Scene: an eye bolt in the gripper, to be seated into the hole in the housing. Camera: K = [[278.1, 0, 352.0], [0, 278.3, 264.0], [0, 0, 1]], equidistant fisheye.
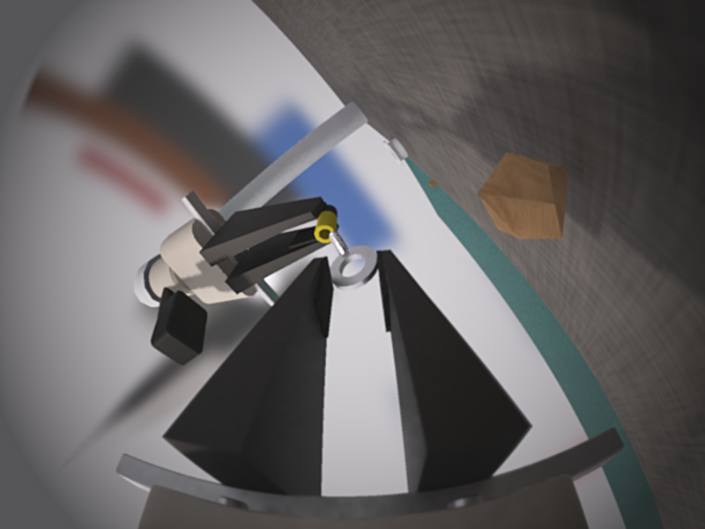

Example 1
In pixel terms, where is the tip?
(334, 235)
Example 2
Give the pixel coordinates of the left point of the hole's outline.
(319, 233)
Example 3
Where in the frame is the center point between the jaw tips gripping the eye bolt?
(354, 270)
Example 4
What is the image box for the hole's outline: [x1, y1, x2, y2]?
[319, 229, 331, 239]
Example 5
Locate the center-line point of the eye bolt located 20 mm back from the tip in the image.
(347, 257)
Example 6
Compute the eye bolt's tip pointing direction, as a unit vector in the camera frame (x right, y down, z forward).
[-0.34, -0.55, 0.76]
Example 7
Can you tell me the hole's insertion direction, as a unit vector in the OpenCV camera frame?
[-0.01, -0.59, 0.80]
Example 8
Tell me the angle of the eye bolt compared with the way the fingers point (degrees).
21.2
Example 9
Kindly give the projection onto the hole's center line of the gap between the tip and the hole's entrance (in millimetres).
2.6
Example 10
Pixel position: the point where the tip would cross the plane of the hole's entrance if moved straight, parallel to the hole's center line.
(334, 232)
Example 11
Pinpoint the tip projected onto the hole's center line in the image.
(324, 237)
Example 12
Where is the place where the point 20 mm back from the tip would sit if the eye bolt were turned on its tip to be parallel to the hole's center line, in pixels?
(331, 259)
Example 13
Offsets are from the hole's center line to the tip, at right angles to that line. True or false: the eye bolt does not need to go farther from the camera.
False
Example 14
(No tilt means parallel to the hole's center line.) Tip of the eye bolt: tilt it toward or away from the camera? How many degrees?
Toward, 3.6°
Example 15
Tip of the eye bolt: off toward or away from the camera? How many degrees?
Away, 3.6°
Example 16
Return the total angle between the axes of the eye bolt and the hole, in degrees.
19.1
